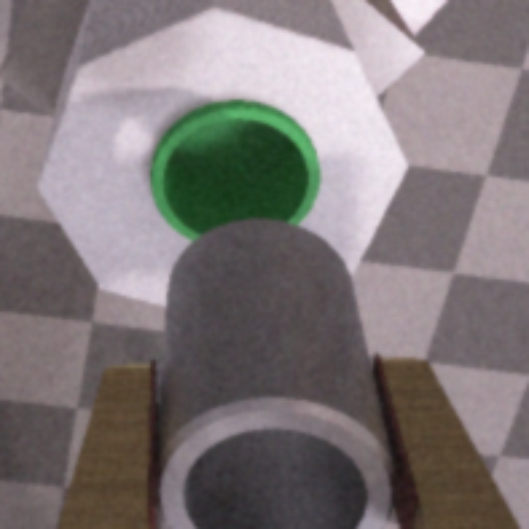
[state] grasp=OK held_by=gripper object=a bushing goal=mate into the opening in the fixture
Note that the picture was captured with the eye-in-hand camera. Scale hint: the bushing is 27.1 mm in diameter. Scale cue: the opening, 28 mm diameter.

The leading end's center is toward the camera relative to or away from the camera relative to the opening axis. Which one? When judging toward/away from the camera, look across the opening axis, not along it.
Toward
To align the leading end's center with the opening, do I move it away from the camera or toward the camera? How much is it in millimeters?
Away, 7.1 mm
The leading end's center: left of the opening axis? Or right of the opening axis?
Right
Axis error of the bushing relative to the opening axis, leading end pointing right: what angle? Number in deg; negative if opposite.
3
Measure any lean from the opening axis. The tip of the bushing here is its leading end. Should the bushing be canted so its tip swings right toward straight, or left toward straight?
Left
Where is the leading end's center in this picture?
(260,296)
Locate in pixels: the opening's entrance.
(235,181)
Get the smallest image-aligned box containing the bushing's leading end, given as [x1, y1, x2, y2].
[167, 219, 353, 367]
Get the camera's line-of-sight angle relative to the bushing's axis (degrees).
45 degrees
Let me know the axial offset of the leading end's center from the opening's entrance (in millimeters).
34.6 mm
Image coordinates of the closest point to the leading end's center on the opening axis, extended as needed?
(255,335)
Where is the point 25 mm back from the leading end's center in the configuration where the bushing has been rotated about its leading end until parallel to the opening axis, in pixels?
(284,471)
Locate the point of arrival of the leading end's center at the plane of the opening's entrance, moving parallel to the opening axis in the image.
(239,149)
